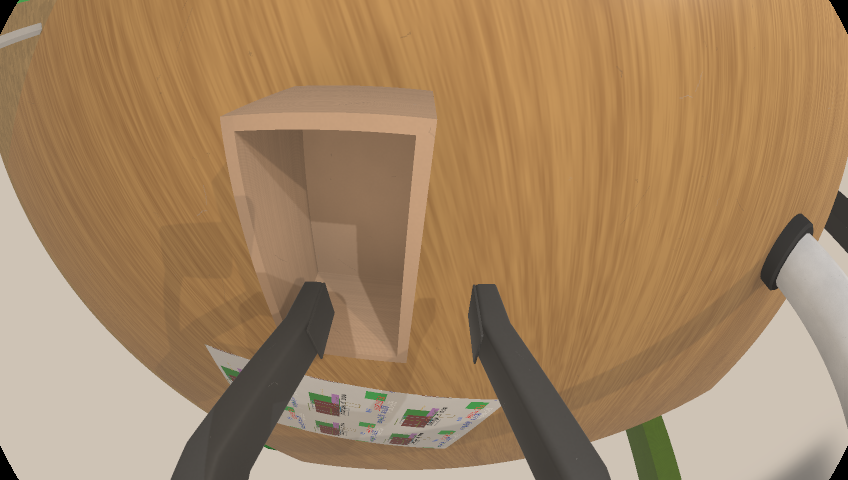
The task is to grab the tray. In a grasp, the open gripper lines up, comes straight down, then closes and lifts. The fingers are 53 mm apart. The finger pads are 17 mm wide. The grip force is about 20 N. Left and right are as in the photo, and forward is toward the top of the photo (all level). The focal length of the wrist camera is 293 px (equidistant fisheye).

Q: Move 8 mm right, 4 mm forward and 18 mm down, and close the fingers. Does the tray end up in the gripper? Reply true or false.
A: true
